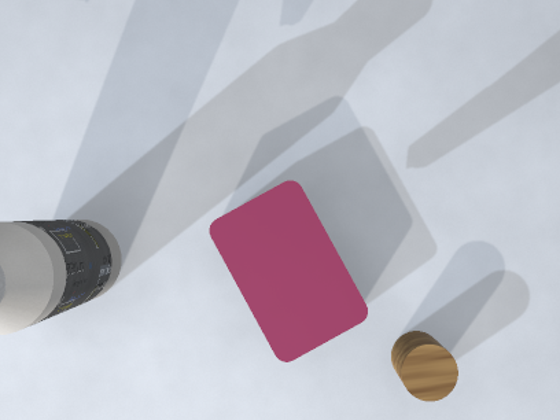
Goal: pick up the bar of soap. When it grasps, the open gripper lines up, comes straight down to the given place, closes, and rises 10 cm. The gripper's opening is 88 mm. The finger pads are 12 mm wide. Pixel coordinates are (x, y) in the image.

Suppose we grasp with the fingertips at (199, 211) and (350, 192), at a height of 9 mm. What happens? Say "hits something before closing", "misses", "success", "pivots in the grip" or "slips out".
slips out
